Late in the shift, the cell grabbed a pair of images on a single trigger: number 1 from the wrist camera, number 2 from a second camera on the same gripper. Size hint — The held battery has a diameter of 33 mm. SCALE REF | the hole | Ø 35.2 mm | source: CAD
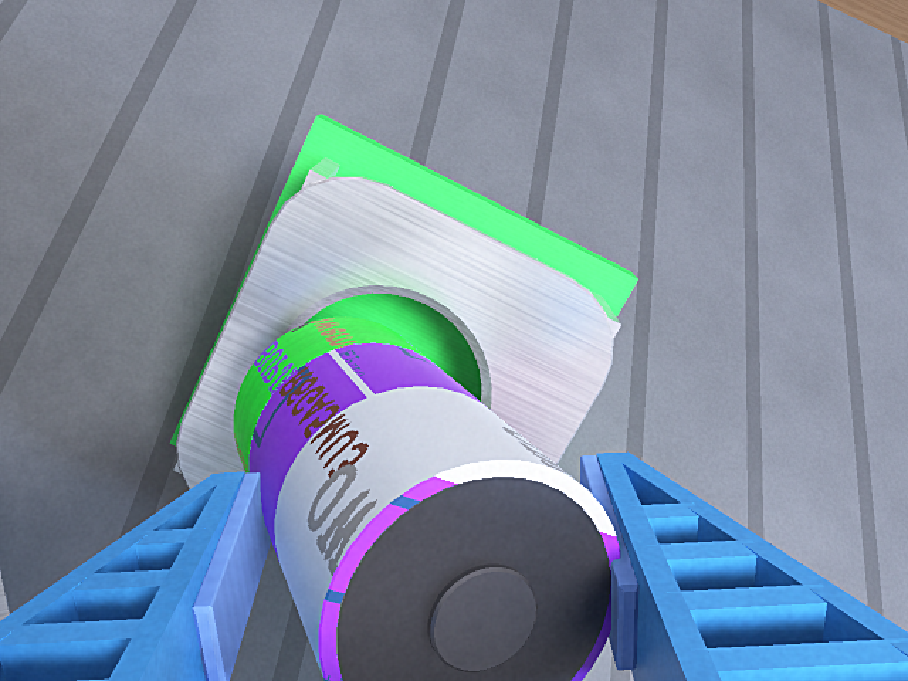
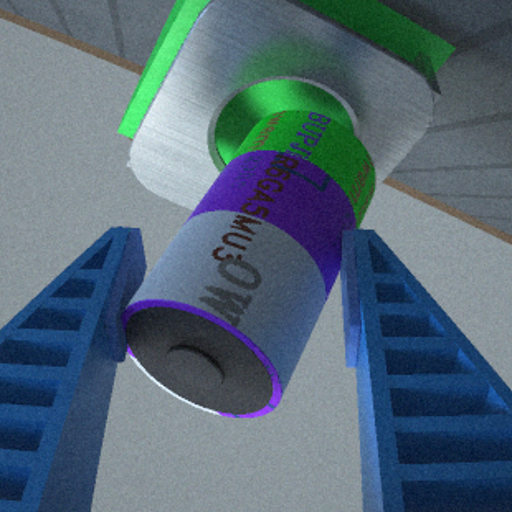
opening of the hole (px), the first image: (379, 394)
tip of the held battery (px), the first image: (337, 415)
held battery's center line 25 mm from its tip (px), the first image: (380, 475)
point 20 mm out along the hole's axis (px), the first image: (370, 440)
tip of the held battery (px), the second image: (309, 168)
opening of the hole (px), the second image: (284, 142)
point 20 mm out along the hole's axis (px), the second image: (283, 194)
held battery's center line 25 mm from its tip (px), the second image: (270, 236)
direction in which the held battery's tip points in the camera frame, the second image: [0.36, -0.66, 0.66]
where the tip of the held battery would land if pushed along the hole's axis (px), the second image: (309, 144)
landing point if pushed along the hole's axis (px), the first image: (343, 394)
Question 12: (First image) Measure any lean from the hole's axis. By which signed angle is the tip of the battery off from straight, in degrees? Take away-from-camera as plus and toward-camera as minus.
+7°
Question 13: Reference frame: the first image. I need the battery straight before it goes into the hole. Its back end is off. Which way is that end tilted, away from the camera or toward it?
Toward the camera.
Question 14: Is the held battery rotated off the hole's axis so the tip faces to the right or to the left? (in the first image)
left
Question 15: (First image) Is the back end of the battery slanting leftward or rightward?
It slants rightward.
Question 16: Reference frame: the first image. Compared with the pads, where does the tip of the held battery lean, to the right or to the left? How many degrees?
20° left
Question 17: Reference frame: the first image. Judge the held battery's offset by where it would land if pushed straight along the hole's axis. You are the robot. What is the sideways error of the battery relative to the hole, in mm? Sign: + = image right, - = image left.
-6 mm
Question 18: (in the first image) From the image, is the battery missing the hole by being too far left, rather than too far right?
Yes
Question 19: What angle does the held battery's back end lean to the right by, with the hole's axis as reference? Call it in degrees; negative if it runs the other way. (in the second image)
-20
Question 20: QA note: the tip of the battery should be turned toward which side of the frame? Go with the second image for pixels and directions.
Left
